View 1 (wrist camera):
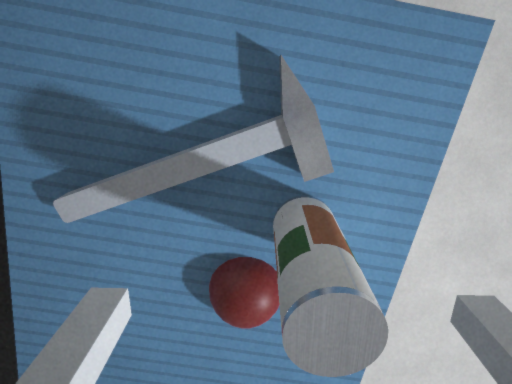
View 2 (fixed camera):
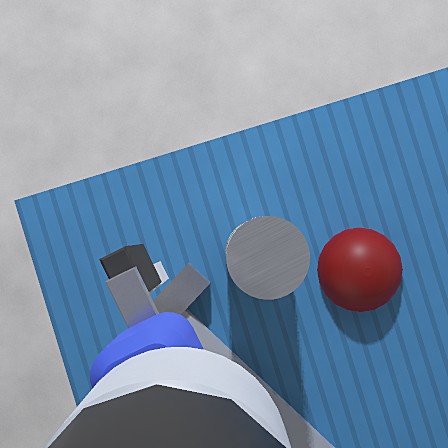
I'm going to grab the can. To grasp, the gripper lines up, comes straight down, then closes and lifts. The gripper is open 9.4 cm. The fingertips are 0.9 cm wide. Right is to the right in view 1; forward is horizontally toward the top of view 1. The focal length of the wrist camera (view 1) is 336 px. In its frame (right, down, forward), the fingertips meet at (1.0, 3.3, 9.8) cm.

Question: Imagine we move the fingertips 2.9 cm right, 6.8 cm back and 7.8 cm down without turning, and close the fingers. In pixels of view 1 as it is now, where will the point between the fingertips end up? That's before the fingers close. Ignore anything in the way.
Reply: (325, 314)

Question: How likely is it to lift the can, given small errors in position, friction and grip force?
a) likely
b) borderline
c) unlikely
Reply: a

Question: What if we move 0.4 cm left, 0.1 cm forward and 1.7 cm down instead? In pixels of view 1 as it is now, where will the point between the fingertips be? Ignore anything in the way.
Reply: (273, 269)

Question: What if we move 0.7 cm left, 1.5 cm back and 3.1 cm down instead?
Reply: (265, 285)

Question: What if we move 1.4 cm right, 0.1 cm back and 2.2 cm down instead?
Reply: (325, 266)
